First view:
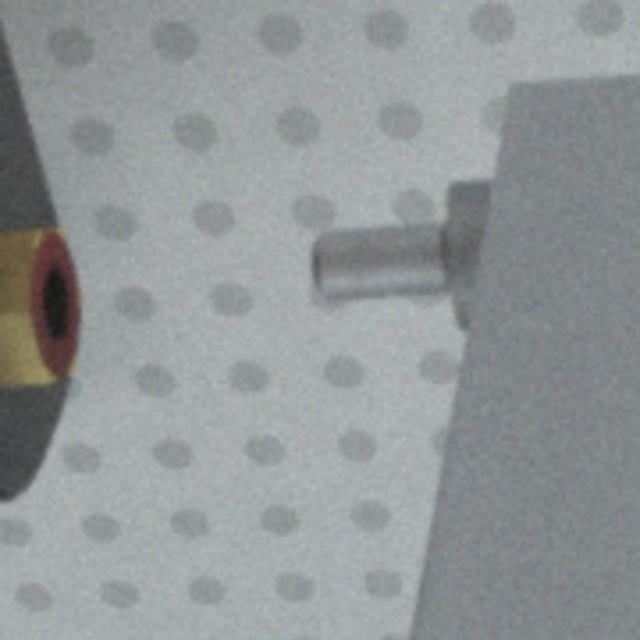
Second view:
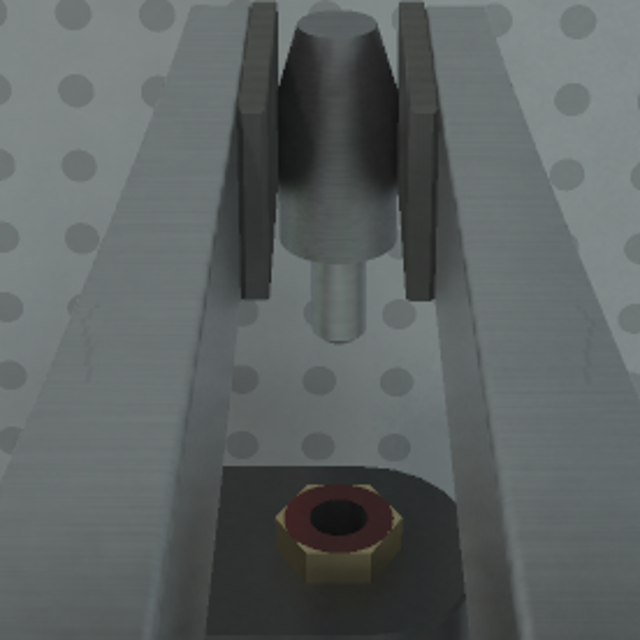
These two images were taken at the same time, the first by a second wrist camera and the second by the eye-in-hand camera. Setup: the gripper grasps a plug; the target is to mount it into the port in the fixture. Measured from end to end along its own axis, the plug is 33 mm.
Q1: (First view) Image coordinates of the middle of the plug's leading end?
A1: (317, 266)
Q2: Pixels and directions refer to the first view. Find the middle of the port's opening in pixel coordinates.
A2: (56, 304)
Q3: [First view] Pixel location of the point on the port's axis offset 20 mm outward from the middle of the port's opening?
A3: (312, 287)
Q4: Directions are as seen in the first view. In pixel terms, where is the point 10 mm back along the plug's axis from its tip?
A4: (445, 257)
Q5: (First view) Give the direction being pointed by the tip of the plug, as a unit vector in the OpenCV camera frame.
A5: [-0.99, 0.07, 0.08]
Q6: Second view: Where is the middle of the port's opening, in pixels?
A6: (338, 517)
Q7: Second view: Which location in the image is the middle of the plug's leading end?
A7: (339, 334)
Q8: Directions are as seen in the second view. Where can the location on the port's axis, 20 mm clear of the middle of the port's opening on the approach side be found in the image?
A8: (338, 348)
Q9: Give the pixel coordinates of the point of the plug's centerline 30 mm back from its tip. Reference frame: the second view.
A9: (337, 55)
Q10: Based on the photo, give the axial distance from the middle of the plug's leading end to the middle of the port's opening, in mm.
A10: 19.9 mm
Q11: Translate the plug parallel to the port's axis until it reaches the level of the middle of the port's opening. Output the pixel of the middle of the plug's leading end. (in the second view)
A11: (339, 500)
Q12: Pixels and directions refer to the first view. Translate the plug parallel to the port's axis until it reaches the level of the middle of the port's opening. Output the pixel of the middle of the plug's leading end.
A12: (65, 283)
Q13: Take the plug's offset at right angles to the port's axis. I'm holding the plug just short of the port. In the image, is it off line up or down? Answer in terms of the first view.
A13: up
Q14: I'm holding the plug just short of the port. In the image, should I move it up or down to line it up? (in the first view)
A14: down
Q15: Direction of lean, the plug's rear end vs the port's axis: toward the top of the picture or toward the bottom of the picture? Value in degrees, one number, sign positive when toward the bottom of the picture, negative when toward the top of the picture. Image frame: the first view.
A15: 0
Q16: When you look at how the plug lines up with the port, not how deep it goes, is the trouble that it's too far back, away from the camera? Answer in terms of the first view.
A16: Yes
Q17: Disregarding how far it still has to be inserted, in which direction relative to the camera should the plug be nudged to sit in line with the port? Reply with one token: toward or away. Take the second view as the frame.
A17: toward
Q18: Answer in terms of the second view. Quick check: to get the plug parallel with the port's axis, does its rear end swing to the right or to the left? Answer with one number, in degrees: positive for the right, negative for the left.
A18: 0
